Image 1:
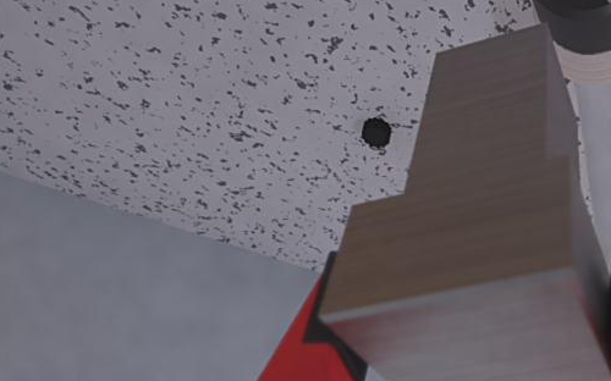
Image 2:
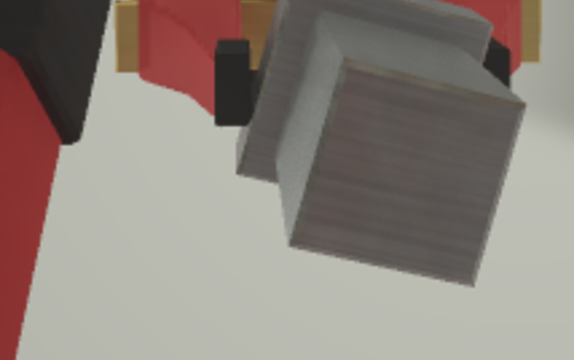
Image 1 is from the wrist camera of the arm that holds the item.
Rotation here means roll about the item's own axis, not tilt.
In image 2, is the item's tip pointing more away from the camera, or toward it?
toward

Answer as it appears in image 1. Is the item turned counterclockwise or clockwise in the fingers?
counterclockwise

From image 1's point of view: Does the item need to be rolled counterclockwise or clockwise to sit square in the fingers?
clockwise

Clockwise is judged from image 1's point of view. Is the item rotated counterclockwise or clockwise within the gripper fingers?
counterclockwise
